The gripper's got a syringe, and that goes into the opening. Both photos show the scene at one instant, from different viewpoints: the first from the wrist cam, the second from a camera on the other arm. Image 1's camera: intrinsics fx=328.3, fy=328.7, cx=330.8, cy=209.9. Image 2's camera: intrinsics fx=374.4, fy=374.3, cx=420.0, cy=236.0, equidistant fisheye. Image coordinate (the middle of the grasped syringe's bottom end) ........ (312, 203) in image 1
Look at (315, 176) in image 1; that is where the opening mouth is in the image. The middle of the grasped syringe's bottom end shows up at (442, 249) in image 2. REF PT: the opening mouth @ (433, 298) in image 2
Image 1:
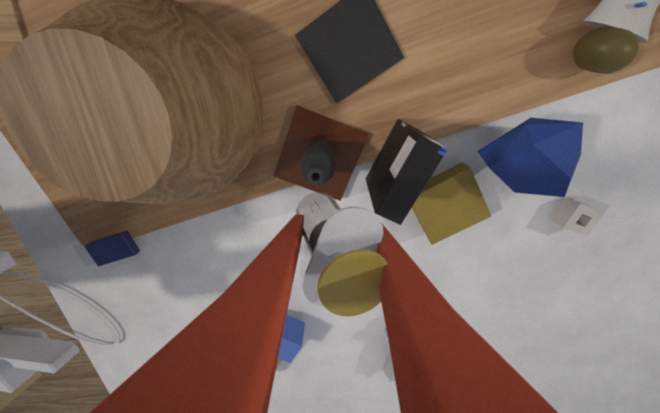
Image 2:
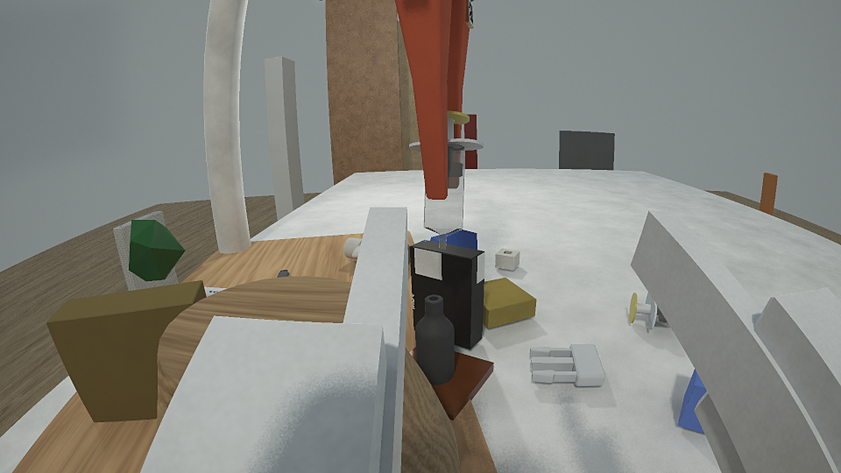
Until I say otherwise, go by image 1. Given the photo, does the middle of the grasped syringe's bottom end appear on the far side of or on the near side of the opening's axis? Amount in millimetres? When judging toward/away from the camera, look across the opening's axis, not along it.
Far side, 5 mm
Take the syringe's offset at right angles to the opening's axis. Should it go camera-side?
Yes.
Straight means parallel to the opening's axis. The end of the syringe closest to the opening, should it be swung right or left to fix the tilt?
It should be swung right.
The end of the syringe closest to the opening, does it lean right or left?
It leans left.
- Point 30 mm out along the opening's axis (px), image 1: (312, 194)
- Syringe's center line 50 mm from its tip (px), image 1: (339, 253)
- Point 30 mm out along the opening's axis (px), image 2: (432, 246)
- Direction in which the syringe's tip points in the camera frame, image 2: [-0.03, 1.00, 0.04]
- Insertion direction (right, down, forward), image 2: [0.04, 0.96, 0.29]
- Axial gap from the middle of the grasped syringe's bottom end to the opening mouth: 28 mm
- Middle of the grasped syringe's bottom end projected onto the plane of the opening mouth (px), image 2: (443, 298)
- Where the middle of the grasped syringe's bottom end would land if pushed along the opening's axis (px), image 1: (315, 185)
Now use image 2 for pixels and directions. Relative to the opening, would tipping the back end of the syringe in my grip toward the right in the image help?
No
